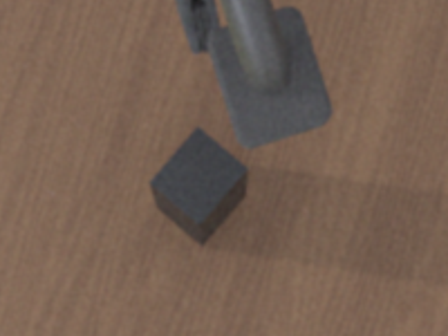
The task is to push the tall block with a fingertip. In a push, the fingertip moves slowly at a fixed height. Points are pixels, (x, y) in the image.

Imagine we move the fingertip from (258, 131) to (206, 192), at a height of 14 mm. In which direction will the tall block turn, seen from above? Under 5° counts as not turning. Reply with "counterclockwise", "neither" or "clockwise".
neither
